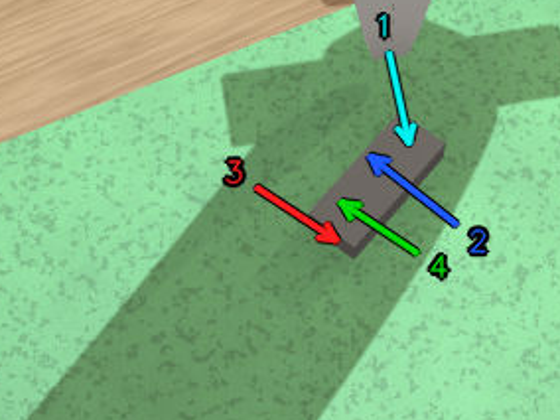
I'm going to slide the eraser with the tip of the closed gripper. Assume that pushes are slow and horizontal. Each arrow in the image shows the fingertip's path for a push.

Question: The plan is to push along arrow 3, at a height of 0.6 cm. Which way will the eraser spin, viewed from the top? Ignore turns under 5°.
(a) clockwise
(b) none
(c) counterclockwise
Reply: c
